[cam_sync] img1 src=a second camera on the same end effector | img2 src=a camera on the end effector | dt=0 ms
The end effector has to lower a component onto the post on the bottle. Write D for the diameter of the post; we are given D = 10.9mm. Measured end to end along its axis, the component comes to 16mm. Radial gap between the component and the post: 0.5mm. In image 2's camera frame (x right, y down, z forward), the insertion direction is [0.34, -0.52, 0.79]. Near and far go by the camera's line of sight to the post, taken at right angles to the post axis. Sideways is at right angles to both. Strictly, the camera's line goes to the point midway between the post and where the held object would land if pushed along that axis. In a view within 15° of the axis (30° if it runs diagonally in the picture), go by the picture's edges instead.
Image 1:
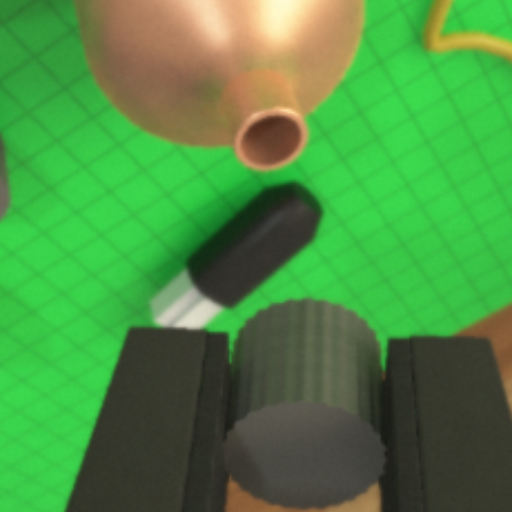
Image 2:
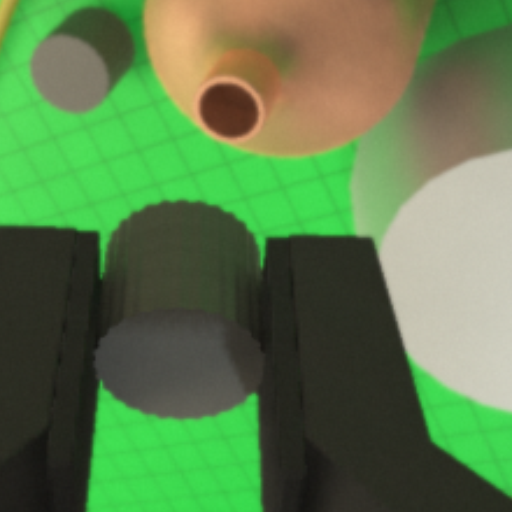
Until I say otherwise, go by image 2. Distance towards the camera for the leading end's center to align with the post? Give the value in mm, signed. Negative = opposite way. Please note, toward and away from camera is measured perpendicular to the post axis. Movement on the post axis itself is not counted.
-3.0
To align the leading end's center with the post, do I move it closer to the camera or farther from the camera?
farther
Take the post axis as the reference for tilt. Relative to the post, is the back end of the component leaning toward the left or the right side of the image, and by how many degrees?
Toward the right side, 18 degrees
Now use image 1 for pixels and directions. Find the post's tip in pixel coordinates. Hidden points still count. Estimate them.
(271, 141)
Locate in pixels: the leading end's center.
(306, 354)
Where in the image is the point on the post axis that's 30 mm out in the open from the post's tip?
(330, 293)
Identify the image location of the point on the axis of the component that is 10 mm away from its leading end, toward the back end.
(304, 417)
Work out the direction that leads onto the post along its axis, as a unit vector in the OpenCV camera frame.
[-0.24, -0.73, 0.64]
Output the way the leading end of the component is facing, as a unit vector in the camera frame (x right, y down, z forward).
[0.05, -0.66, 0.75]
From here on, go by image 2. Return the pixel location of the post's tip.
(228, 110)
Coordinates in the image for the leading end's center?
(182, 257)
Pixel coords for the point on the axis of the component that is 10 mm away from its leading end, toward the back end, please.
(180, 323)
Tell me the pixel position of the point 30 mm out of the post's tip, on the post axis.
(161, 221)
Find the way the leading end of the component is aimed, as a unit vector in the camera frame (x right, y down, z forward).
[0.05, -0.66, 0.75]
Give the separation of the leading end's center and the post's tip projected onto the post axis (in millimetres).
37.7
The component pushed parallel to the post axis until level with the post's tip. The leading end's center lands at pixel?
(263, 109)
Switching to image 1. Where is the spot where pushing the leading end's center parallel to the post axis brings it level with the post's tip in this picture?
(236, 152)
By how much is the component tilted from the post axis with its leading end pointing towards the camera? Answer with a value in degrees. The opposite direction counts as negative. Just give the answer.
-12
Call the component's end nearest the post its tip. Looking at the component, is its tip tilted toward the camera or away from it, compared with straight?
away
